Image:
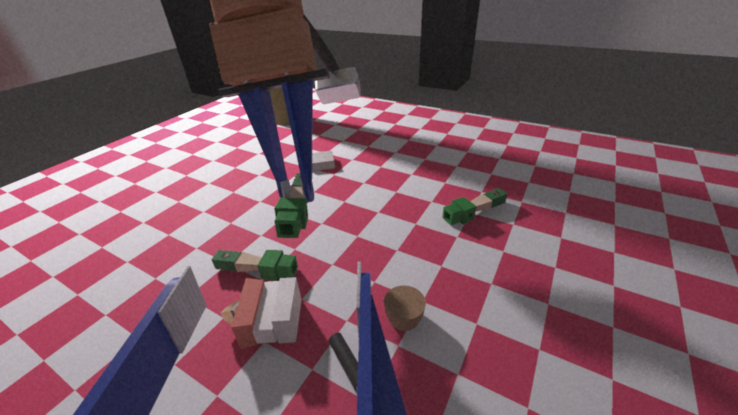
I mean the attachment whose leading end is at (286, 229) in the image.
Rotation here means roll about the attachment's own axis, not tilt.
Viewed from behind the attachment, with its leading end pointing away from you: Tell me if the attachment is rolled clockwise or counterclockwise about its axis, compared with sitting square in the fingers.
Counterclockwise
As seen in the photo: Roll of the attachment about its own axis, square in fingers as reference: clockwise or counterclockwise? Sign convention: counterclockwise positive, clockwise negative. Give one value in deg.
-11.2
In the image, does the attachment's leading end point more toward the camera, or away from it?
Toward
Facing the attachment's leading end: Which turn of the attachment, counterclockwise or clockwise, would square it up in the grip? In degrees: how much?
11.2° counterclockwise
